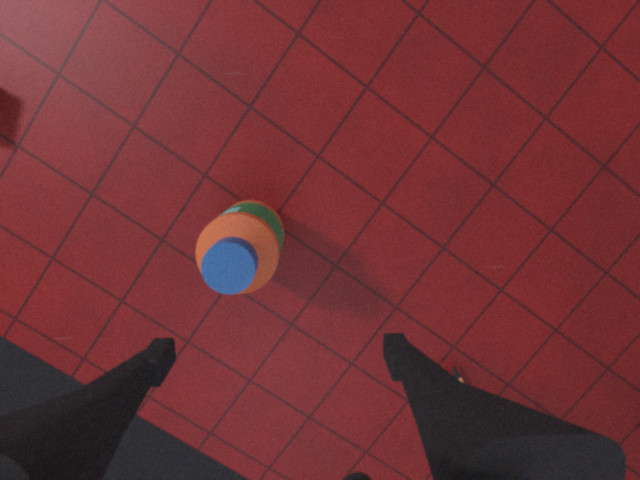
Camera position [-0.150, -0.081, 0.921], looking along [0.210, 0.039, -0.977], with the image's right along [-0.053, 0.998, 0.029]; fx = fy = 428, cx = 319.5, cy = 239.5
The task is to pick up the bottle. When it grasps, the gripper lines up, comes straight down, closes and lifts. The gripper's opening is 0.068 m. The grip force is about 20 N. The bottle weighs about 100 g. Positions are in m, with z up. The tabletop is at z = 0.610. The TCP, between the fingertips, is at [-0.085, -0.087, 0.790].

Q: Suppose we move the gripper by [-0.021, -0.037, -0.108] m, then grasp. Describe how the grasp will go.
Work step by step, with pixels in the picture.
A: Open fingertips: [165, 223] and [287, 221]
Their height above the table: 0.072 m
Way in: clear.
The fingers overlap it by 0.004 m from their tips.
They only catch its edge, so the first finger pushes it aside.
Answer: A finger catches its edge, and pushes it aside.

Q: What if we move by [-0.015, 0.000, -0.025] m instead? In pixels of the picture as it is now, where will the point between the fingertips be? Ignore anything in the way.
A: [285, 279]

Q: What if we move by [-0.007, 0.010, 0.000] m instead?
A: [312, 328]

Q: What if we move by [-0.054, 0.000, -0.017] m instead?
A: [288, 179]

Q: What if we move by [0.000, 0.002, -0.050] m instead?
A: [290, 296]

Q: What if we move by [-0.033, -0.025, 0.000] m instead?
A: [202, 245]

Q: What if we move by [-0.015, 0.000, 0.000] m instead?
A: [281, 303]

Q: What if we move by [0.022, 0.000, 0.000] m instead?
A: [277, 405]

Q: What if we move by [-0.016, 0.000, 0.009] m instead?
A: [279, 312]
